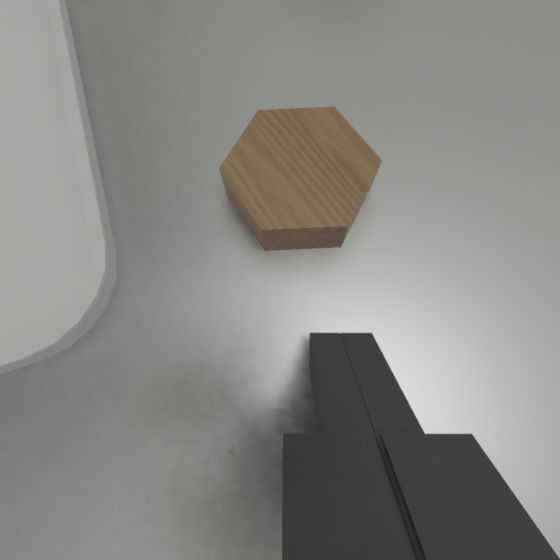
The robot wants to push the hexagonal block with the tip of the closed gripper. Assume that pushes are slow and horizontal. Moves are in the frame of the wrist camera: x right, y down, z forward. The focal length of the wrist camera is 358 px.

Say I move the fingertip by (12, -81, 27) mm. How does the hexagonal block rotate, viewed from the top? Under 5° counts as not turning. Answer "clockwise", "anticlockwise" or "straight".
anticlockwise
